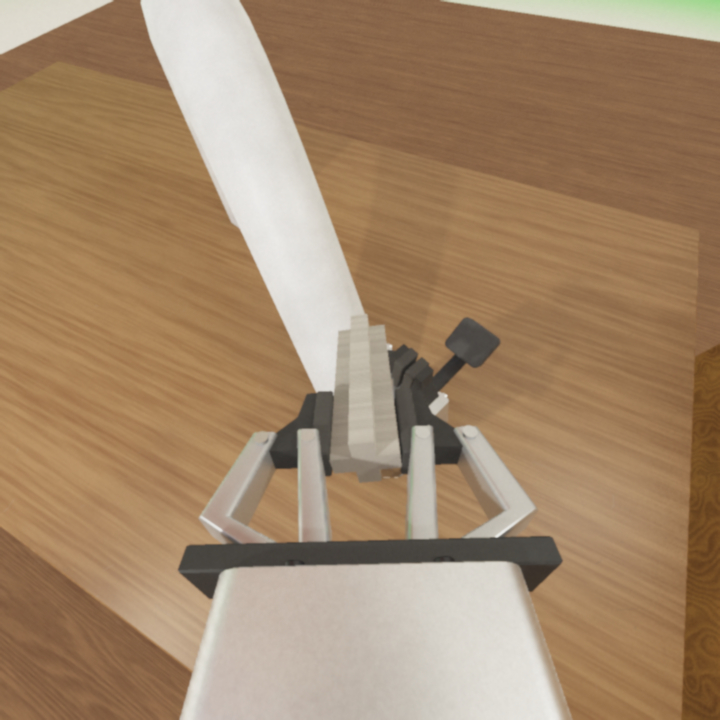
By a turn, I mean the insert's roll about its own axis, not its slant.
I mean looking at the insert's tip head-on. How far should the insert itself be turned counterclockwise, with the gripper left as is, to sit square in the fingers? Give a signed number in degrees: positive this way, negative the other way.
7
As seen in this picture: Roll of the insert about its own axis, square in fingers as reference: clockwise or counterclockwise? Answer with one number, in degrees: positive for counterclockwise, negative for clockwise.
7
